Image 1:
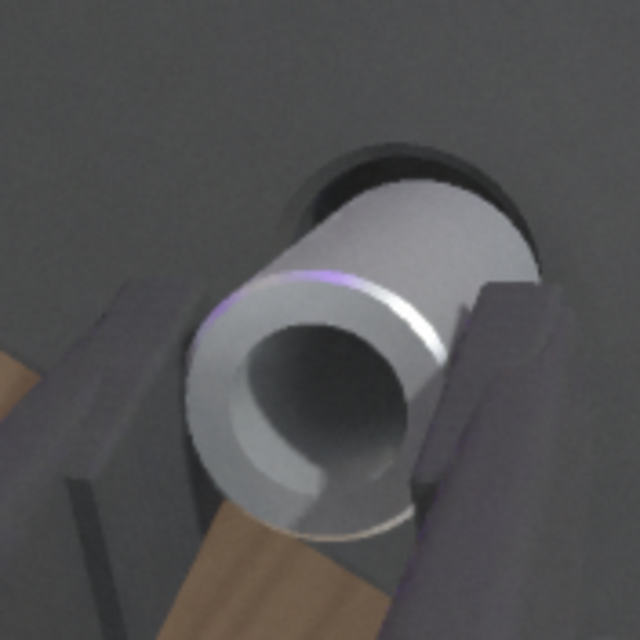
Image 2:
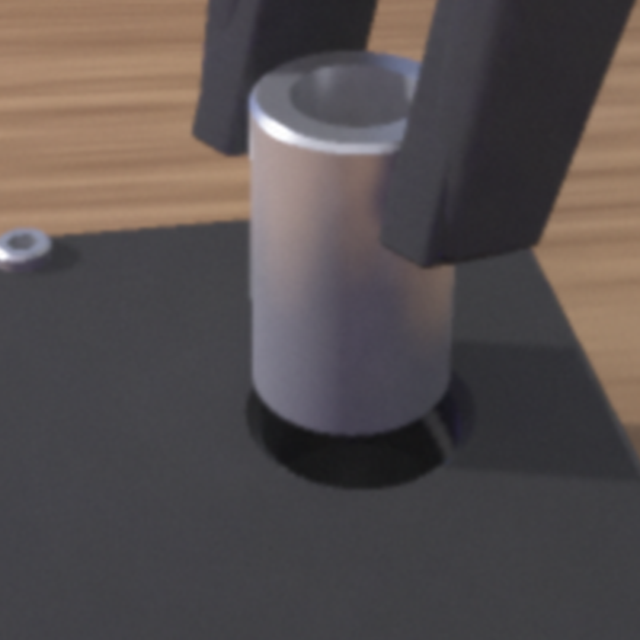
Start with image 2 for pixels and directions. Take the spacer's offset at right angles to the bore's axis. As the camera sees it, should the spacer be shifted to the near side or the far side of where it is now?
the near side

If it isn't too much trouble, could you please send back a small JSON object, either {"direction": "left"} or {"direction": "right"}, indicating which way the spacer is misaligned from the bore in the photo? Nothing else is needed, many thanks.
{"direction": "left"}
